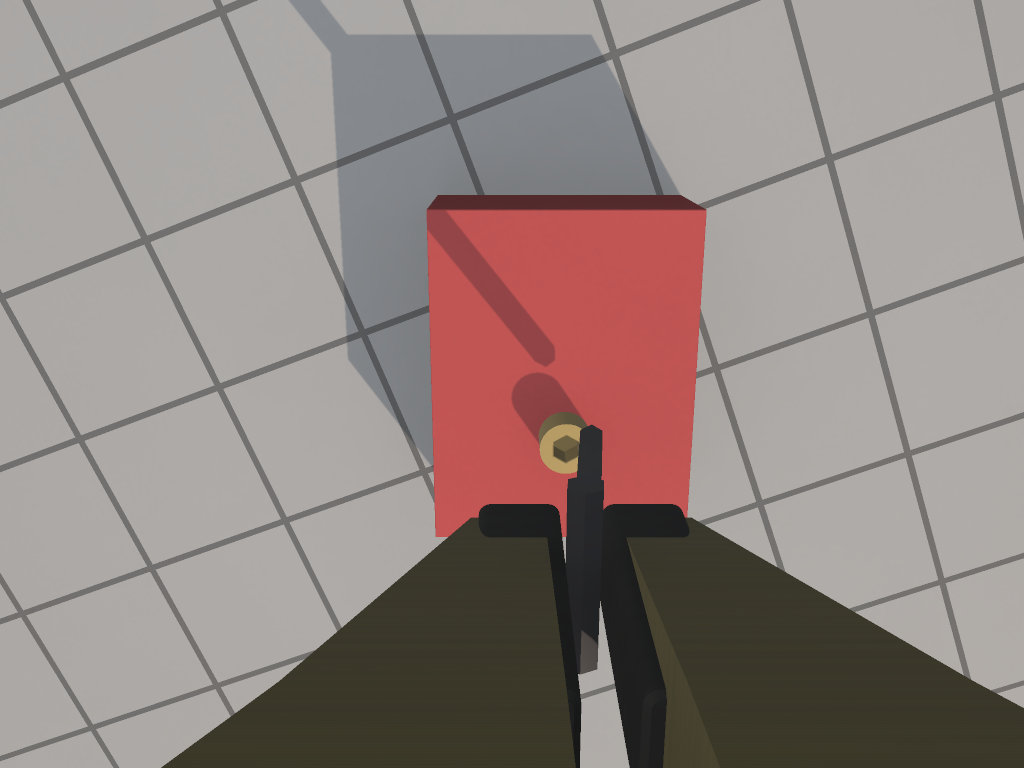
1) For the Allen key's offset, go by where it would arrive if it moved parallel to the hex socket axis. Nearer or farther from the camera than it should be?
nearer

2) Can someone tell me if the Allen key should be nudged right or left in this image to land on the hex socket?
It should be nudged left.

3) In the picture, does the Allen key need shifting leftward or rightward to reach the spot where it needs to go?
It needs shifting leftward.

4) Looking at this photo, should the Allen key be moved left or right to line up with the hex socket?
It should be moved left.

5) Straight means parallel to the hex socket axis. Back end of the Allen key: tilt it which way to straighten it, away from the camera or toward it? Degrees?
Toward the camera, 2°

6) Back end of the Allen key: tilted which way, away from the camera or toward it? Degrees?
Away from the camera, 2°

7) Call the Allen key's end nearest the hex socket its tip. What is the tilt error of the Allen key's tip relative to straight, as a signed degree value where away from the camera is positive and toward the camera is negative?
-2°

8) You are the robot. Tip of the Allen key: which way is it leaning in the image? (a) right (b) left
a
